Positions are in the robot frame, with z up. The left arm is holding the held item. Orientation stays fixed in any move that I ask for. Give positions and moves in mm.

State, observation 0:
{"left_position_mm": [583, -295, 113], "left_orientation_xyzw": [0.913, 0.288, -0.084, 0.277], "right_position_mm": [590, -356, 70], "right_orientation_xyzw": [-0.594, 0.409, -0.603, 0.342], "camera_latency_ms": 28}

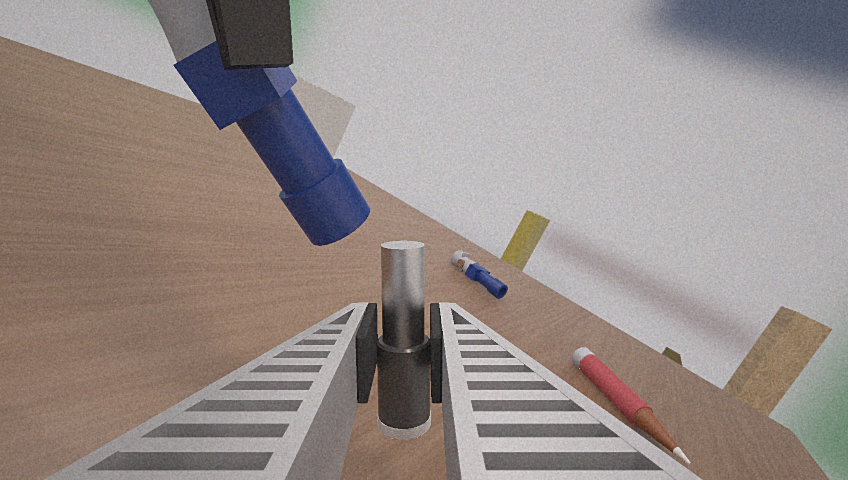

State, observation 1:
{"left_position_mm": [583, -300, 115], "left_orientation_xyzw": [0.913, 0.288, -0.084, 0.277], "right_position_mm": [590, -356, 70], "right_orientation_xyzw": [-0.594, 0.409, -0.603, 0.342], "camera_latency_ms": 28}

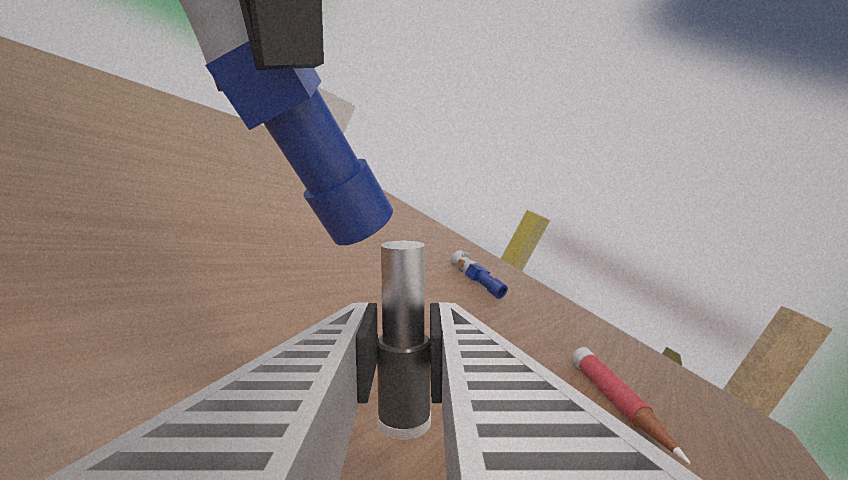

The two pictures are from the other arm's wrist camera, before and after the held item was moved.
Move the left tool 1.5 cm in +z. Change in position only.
[0, 0, 15]
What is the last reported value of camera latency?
28 ms
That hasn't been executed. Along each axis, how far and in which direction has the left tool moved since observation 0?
[0, -5, 2]
